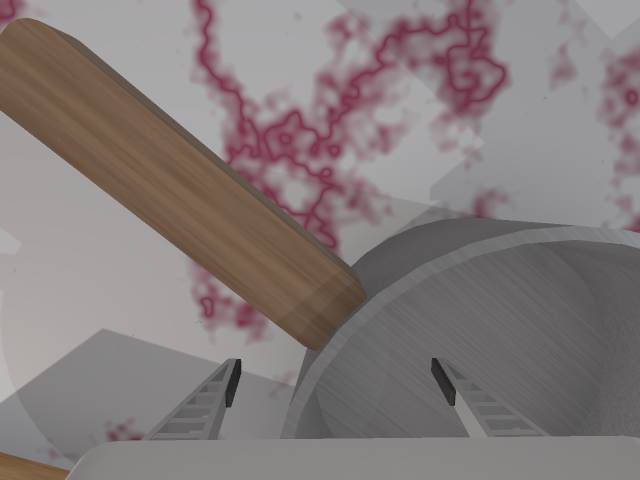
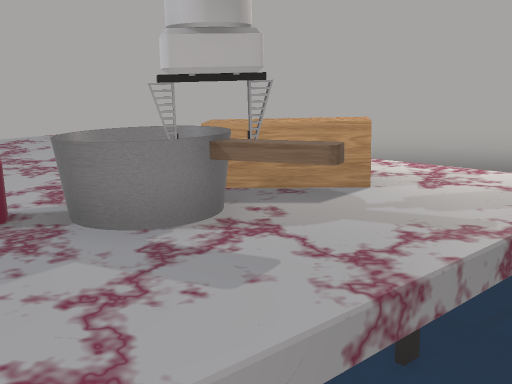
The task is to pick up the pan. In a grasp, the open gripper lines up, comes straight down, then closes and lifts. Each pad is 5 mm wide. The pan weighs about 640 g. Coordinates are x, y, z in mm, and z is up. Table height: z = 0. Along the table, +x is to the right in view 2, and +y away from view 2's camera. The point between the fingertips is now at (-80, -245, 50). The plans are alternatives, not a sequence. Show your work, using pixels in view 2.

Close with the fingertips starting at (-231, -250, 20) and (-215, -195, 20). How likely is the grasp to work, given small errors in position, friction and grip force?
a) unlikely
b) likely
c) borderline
Open fingertips: (32, 195) and (73, 183)
Their height above the table: 20 mm
Way in: clear.
Between the pads: nothing. They close 5 mm to the side of it.
Answer: a

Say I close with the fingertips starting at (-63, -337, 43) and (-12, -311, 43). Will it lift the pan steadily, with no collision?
Open fingertips: (230, 181) and (304, 173)
Their height above the table: 43 mm
Way in: a finger hits the pan at (305, 145).
Answer: No
